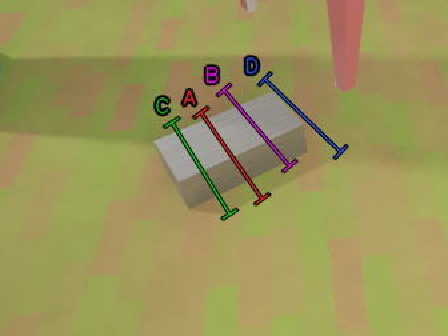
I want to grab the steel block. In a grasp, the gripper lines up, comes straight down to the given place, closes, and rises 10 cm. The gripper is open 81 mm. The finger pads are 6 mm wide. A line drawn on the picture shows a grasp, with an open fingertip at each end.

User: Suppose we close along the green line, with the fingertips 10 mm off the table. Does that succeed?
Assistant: Yes
